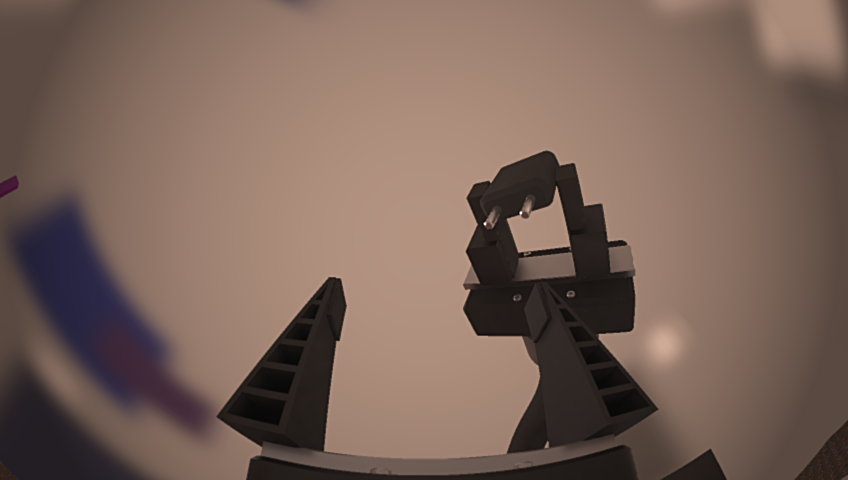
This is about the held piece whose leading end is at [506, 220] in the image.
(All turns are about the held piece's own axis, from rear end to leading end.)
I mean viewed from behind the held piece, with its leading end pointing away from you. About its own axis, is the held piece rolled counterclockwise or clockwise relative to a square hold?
Clockwise
